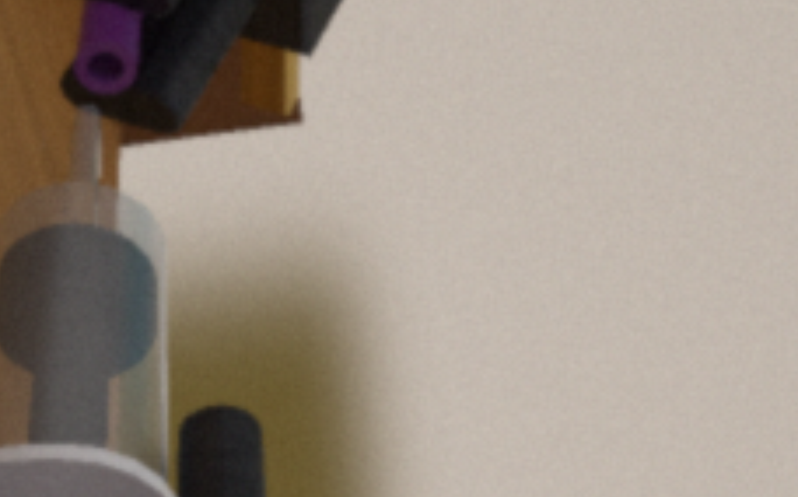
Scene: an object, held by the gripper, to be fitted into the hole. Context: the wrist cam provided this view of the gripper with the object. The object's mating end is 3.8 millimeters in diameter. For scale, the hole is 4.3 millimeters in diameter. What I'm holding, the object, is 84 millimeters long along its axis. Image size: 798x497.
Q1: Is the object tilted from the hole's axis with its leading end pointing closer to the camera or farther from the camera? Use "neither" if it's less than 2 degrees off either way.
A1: neither
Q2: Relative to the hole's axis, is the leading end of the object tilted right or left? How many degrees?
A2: left, 2 degrees
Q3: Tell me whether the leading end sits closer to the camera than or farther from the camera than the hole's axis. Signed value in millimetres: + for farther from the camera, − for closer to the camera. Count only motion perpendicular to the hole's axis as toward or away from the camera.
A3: 7.0
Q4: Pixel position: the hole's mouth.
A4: (105, 67)
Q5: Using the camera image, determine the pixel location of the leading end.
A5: (87, 115)
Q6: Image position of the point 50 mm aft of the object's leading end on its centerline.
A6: (68, 431)
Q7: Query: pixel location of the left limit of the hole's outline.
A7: (86, 65)
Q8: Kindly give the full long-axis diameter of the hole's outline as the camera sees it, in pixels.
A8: 38 px
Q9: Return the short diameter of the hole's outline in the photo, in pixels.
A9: 31 px
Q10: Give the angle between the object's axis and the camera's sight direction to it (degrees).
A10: 36 degrees
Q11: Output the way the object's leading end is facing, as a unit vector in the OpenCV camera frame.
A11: [-0.01, -0.76, 0.65]
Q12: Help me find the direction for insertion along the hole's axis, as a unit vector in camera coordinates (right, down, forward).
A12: [0.02, -0.77, 0.64]
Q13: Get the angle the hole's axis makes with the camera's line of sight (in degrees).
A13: 34 degrees
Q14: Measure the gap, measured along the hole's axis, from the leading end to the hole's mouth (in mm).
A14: 0.2 mm
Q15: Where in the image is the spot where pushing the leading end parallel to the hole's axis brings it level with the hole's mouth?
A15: (87, 114)
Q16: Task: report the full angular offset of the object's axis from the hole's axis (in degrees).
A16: 2 degrees
